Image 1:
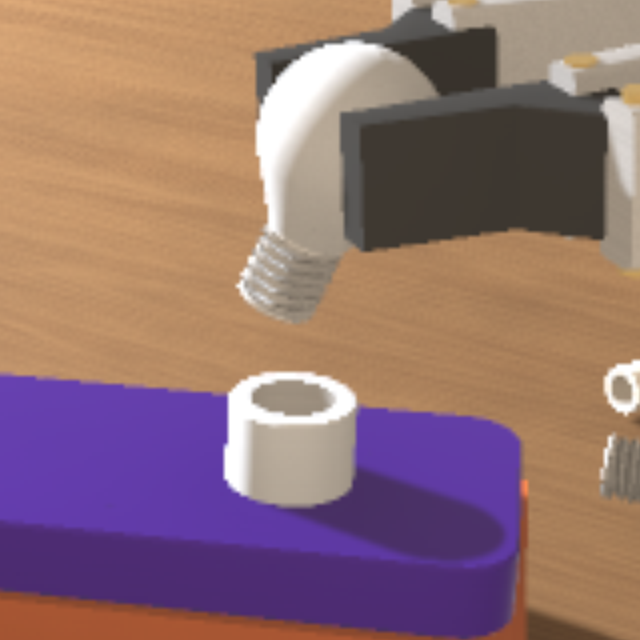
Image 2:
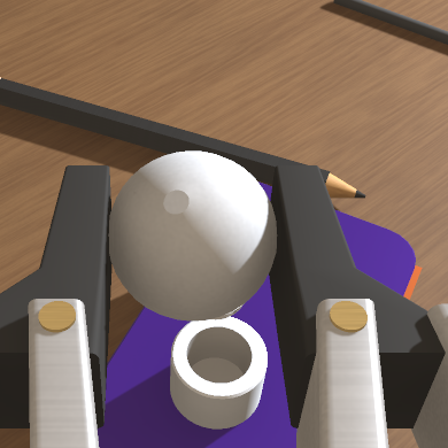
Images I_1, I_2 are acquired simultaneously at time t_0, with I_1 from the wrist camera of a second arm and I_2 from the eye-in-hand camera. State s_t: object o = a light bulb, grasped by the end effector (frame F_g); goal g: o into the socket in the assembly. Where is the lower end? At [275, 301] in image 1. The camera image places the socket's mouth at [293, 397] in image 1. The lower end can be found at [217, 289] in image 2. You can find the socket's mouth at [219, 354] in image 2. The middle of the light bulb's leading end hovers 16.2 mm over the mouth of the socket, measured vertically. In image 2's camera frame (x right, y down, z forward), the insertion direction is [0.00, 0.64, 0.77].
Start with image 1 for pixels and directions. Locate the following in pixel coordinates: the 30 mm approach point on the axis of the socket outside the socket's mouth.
[302, 204]
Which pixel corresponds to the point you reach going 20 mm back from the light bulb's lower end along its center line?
[331, 182]
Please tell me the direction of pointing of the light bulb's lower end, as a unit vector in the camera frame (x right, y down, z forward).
[-0.37, 0.81, 0.45]
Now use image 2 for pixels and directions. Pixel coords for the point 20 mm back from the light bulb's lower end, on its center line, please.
[199, 252]
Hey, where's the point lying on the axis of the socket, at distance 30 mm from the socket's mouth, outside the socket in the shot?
[230, 260]
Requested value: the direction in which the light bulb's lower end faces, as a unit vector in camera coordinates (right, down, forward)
[0.22, 0.37, 0.90]
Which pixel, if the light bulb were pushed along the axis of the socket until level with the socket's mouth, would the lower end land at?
[212, 337]
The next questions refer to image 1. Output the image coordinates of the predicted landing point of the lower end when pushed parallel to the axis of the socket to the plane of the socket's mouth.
[270, 403]
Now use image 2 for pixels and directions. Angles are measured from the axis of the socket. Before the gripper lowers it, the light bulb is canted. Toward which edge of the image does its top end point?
Left
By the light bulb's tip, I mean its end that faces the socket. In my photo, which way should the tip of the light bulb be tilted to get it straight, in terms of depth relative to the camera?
Toward the camera
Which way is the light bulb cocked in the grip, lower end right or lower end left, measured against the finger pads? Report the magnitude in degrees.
12° right
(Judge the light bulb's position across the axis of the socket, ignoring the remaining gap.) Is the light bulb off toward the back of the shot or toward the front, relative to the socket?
Toward the back
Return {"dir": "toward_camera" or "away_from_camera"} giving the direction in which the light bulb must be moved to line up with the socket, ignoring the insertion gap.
{"dir": "toward_camera"}
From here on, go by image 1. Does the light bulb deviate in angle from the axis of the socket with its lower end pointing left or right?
left
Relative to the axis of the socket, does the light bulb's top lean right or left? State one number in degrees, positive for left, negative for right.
-21
